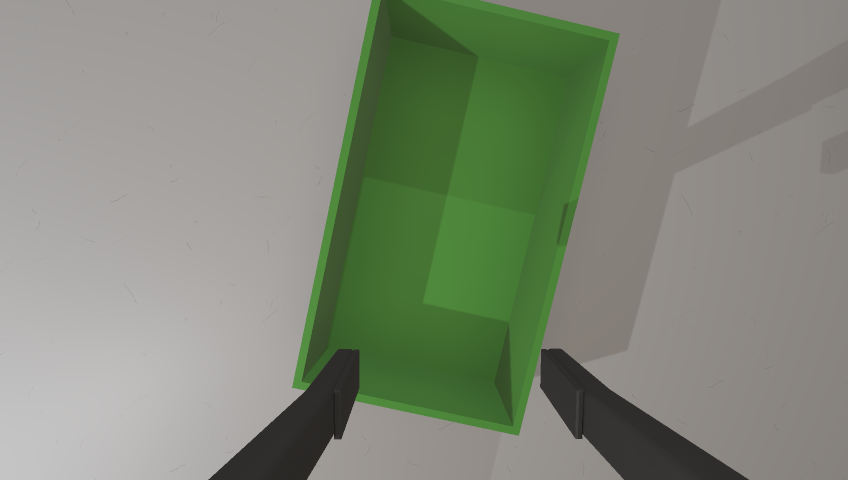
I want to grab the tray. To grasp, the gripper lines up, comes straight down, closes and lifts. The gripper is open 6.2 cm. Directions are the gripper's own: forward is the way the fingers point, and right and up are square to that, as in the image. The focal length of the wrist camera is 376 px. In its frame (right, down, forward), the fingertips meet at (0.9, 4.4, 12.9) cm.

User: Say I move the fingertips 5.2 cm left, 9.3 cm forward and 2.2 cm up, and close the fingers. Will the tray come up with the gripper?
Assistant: Yes.
